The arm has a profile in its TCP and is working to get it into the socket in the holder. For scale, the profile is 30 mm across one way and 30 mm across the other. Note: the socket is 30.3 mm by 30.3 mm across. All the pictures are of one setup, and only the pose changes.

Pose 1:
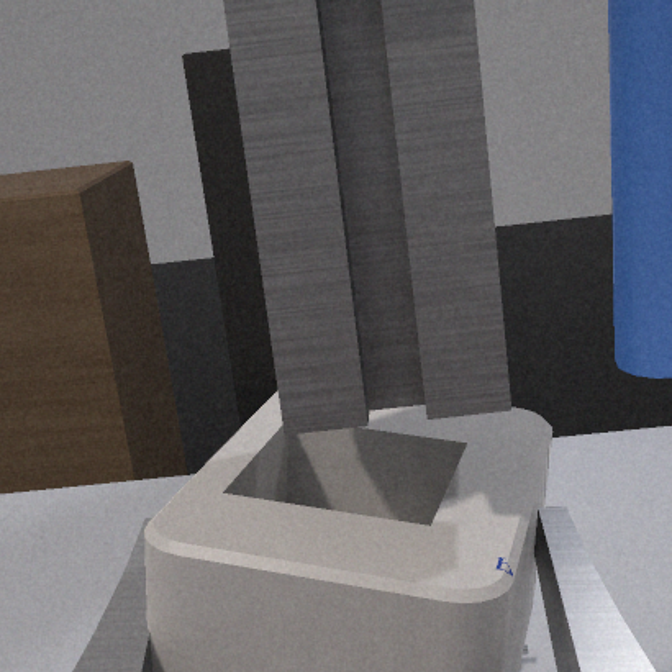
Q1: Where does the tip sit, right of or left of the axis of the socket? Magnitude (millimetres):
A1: Right, 6.1 mm
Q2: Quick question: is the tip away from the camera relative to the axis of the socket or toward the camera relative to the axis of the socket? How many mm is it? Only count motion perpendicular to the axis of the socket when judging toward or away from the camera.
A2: Toward, 4.2 mm
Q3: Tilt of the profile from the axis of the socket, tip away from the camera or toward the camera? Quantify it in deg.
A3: Toward, 7.7°
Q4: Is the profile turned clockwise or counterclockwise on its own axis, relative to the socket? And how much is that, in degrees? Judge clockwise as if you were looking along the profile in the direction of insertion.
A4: Counterclockwise, 13.1°
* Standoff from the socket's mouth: 13.3 mm

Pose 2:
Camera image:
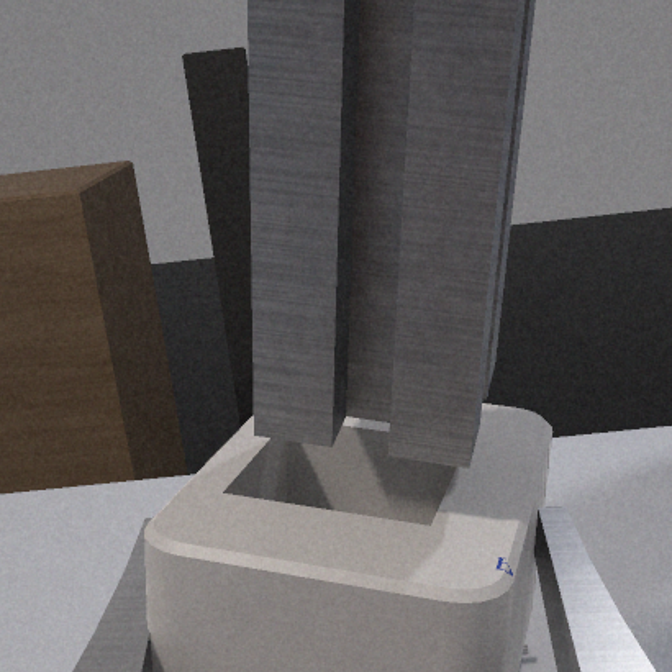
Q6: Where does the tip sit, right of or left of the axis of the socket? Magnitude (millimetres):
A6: Right, 3.9 mm
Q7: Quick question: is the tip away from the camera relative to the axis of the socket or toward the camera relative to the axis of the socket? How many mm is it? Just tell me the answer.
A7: Toward, 1.0 mm
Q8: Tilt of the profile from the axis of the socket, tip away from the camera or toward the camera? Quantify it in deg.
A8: Away, 9.6°
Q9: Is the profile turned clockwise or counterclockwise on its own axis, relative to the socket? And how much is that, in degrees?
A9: Counterclockwise, 2.5°
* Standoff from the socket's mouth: 11.8 mm

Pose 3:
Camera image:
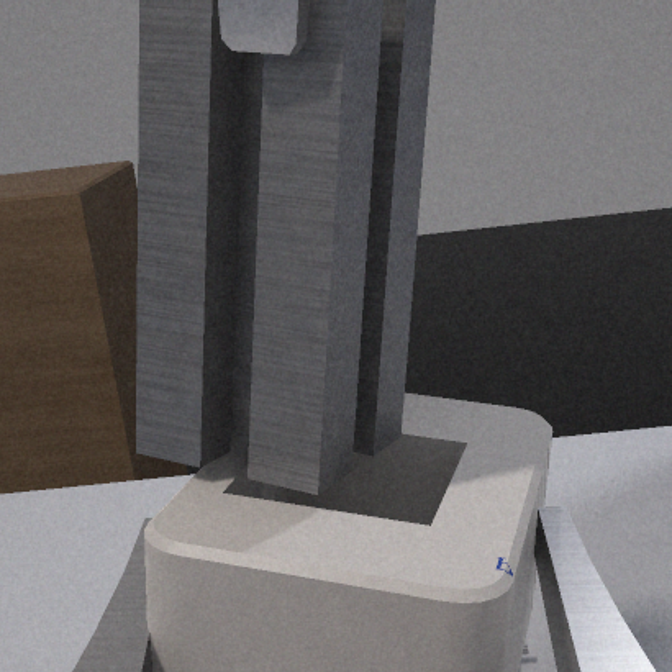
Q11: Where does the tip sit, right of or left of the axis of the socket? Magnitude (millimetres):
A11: Left, 12.1 mm
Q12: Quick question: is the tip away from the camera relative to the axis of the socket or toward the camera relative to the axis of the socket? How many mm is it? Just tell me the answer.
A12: Away, 4.0 mm
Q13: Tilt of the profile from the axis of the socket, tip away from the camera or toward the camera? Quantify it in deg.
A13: Toward, 4.3°
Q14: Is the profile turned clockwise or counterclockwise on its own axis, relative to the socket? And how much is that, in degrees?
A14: Clockwise, 9.9°
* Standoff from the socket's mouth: 1.5 mm

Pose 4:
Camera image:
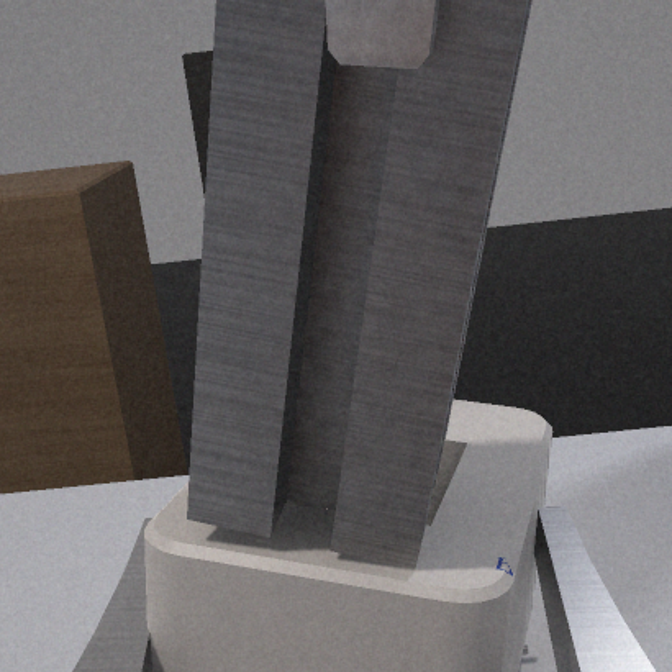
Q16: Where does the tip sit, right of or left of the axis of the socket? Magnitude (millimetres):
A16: Left, 3.9 mm
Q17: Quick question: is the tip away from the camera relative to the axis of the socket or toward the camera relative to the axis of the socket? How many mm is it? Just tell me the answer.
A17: Toward, 13.9 mm
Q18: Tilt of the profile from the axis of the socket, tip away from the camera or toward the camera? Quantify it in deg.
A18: Away, 10.3°
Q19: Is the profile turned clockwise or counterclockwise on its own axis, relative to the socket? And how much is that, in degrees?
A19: Counterclockwise, 4.8°
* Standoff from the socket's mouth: 4.2 mm

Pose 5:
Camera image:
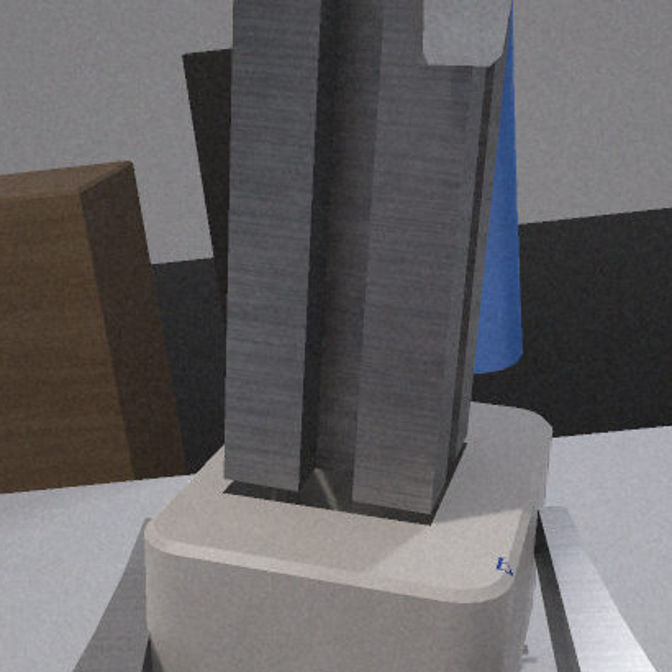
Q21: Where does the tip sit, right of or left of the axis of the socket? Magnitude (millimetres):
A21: 0.0 mm
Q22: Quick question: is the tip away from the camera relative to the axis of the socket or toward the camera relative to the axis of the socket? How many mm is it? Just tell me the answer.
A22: Away, 0.1 mm
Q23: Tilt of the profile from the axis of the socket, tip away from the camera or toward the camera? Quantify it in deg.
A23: 0.0°
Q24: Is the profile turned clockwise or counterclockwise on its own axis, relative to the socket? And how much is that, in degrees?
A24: 0.0°
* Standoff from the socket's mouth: 1.8 mm

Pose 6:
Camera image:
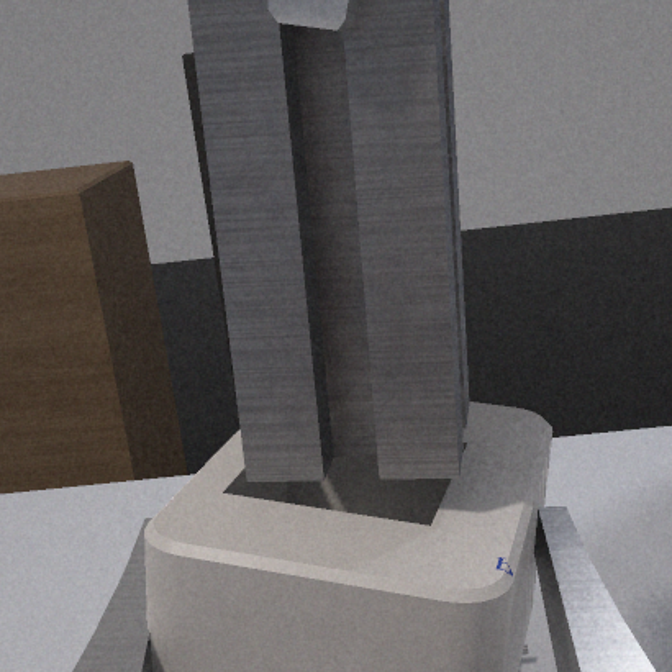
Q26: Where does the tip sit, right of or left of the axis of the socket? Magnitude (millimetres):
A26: Right, 1.8 mm
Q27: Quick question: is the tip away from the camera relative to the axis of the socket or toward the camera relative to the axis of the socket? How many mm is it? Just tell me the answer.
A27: Away, 1.2 mm
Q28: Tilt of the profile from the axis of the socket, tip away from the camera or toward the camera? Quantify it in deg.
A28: Toward, 1.9°
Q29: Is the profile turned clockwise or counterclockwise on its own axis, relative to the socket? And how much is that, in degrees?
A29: Counterclockwise, 6.8°
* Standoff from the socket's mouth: 3.9 mm

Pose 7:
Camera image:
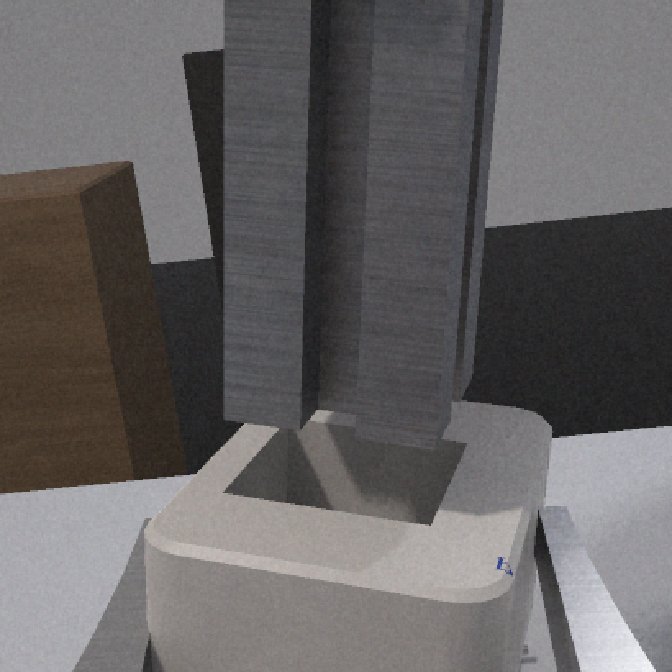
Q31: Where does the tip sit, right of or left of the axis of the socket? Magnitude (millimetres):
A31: 0.0 mm
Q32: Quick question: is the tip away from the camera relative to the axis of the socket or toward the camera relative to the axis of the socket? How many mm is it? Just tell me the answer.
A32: 0.0 mm
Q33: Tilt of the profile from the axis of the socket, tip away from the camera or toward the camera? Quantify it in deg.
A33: 0.0°
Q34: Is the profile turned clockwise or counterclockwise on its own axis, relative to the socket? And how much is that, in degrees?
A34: 0.0°
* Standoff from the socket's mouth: 11.2 mm

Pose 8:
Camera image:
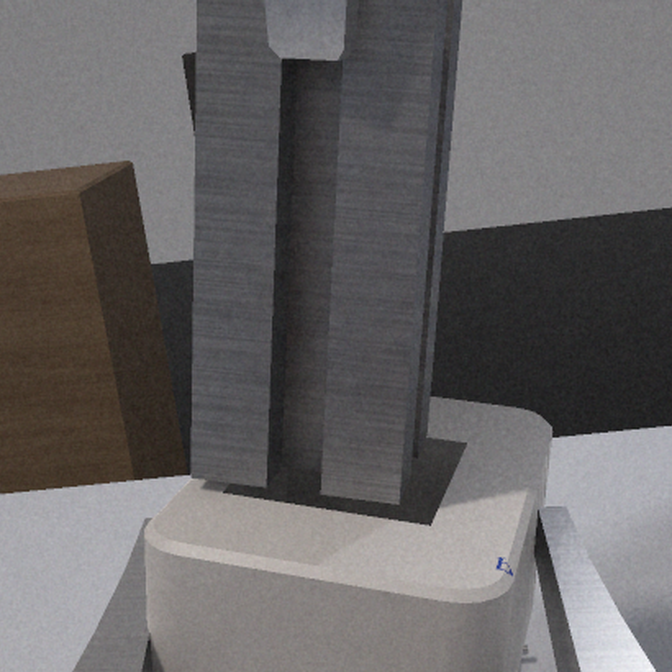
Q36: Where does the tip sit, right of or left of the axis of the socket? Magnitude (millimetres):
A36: Left, 5.5 mm
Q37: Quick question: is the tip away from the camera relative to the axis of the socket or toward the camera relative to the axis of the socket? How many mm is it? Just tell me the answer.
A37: Away, 1.4 mm
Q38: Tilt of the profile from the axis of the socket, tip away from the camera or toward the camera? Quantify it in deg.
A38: Toward, 3.2°
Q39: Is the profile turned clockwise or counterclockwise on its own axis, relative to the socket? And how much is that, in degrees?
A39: Counterclockwise, 3.9°
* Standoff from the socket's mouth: 1.1 mm
